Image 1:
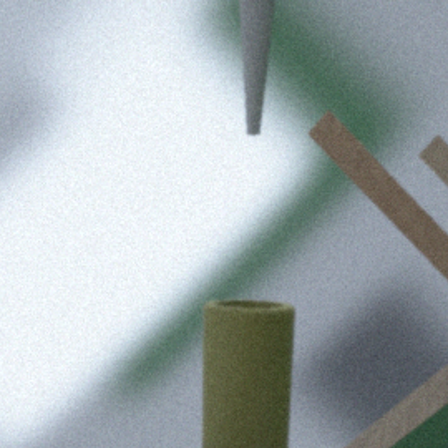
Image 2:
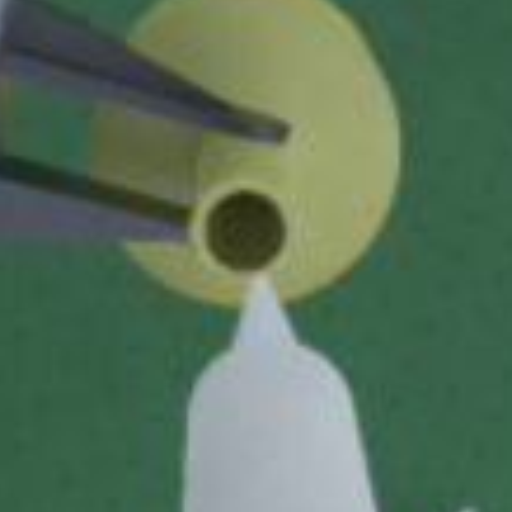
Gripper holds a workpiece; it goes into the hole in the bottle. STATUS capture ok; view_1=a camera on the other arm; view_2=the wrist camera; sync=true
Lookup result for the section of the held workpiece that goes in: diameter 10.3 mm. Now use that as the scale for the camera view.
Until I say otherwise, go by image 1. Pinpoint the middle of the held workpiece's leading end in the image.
(253, 134)

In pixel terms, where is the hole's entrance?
(249, 304)

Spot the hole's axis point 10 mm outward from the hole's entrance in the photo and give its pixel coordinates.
(251, 239)

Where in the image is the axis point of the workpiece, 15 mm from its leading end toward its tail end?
(256, 22)

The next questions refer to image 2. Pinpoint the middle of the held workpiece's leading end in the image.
(259, 283)

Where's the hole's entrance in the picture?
(244, 232)

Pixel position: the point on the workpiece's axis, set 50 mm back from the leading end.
(270, 424)

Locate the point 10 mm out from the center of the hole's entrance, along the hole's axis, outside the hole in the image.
(244, 250)

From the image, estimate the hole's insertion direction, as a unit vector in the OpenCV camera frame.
[-0.02, -0.37, 0.93]

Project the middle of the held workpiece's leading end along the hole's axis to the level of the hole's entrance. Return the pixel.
(258, 234)

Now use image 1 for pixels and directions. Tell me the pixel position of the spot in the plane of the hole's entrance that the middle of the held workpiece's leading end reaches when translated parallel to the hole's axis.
(248, 303)

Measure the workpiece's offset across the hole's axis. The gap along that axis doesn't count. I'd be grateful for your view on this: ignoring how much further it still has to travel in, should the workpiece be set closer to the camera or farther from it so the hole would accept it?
closer

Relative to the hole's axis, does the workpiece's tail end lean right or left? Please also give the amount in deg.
0°
